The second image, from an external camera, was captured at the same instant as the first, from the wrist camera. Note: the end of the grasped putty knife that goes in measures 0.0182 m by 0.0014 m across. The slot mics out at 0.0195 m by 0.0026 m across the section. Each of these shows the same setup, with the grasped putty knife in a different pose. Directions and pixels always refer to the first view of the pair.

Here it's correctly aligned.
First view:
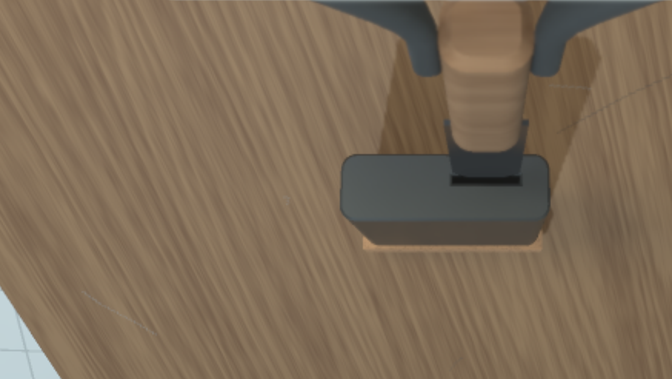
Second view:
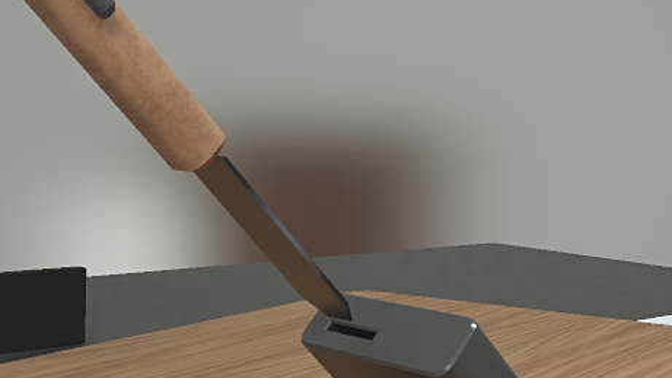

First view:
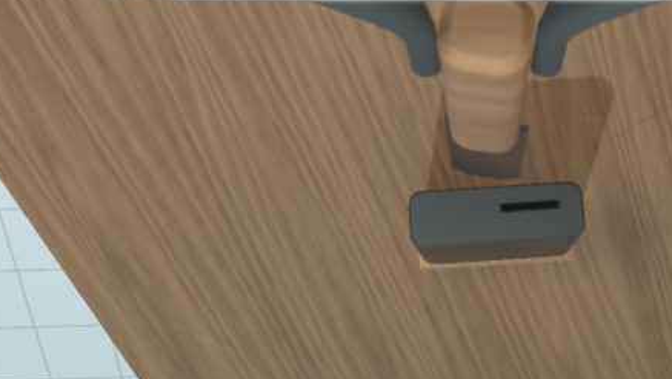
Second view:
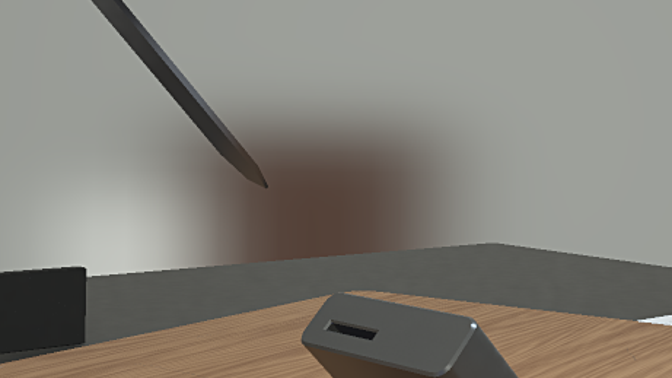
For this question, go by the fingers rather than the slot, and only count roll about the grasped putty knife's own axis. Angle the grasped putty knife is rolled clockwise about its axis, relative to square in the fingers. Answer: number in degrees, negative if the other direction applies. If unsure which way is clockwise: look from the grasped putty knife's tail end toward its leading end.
9
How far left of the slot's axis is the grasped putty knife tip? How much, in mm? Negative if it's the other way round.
15
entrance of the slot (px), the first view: (530, 205)
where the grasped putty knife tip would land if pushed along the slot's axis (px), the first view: (486, 208)
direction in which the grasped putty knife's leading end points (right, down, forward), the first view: [0.01, 0.28, 0.96]

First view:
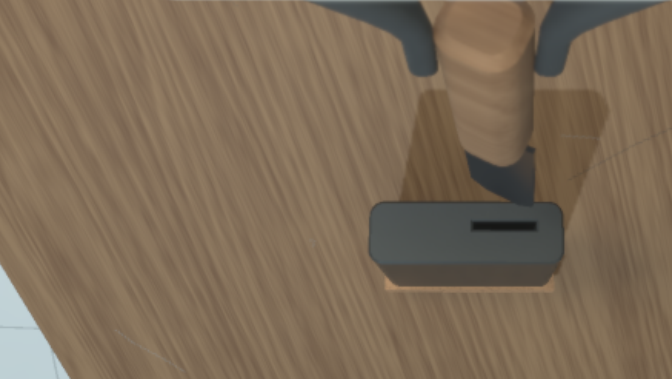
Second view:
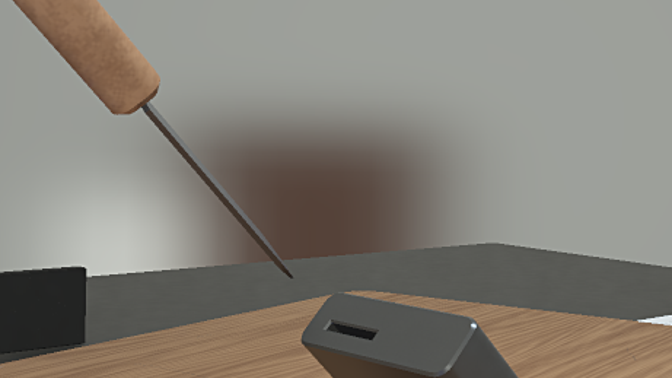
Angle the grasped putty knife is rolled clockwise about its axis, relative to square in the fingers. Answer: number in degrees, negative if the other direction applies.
26
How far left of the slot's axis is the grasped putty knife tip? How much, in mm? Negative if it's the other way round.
1
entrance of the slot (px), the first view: (504, 225)
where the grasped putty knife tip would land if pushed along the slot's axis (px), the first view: (501, 215)
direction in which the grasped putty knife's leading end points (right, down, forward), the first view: [0.05, 0.33, 0.94]
